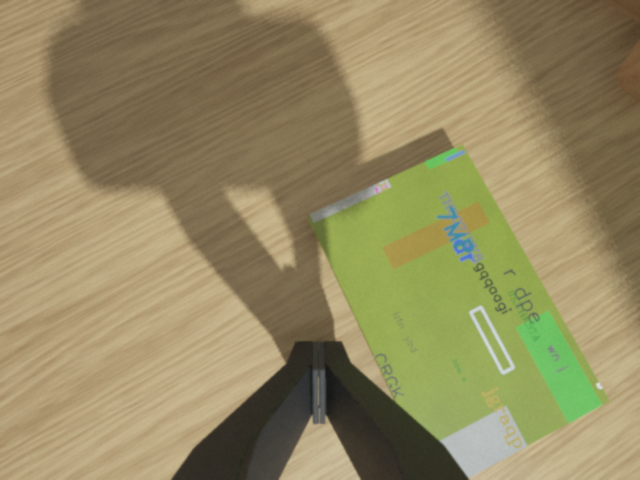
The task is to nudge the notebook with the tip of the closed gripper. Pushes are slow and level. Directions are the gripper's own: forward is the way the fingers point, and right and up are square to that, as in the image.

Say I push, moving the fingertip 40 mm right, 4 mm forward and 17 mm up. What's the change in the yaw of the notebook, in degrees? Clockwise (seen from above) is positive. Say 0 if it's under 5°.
0
